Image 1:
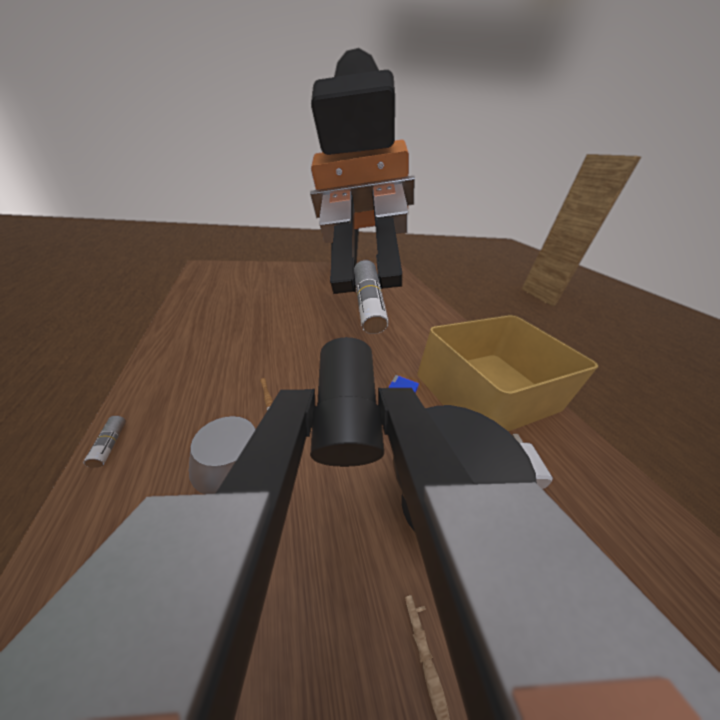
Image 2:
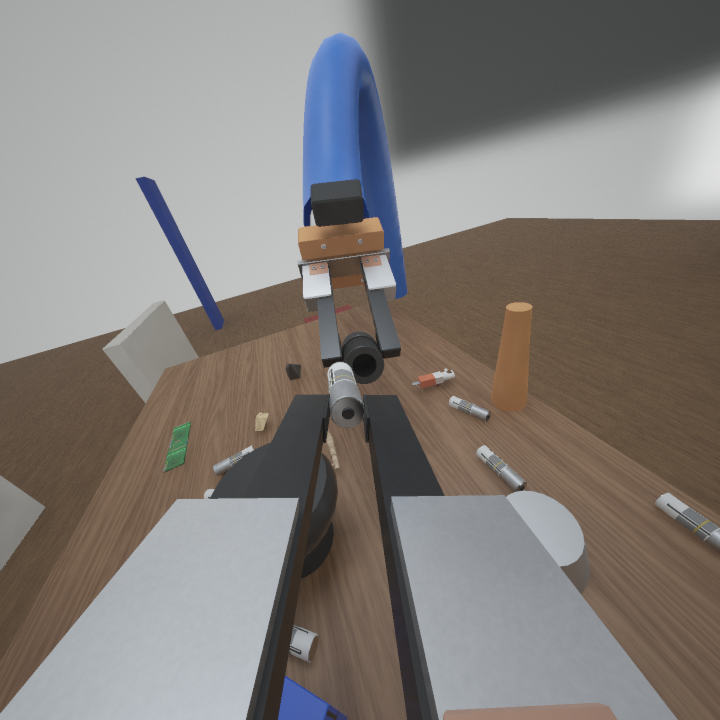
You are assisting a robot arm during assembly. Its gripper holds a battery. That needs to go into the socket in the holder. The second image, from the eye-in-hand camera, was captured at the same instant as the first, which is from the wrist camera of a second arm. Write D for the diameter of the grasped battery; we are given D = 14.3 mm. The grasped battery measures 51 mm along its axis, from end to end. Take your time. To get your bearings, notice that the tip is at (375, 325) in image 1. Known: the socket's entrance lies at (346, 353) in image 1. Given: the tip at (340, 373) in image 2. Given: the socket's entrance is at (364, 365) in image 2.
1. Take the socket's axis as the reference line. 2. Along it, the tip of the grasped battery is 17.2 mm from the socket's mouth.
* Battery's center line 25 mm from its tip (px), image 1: (369, 295)
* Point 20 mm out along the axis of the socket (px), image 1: (345, 324)
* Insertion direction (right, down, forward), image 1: [0.04, 0.80, -0.60]
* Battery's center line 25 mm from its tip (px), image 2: (343, 389)
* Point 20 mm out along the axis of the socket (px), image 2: (367, 375)
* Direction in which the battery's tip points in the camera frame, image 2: [-0.13, -0.26, 0.96]
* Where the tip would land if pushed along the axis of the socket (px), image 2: (340, 365)
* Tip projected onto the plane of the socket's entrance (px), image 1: (377, 350)
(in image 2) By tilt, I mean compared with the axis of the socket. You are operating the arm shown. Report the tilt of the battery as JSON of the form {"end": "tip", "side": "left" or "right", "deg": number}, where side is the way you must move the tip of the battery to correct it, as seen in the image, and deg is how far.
{"end": "tip", "side": "right", "deg": 3}
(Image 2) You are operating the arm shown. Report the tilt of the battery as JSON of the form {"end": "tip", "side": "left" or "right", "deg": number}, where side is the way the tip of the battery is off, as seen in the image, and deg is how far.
{"end": "tip", "side": "left", "deg": 3}
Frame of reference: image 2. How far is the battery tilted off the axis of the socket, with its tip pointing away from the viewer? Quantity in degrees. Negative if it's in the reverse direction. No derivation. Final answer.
-1
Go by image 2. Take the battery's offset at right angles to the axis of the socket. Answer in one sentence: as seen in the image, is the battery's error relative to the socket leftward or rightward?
Its error is leftward.
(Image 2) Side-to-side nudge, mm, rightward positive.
16 mm
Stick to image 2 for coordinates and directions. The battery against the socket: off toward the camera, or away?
toward the camera
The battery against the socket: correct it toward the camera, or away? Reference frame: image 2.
away
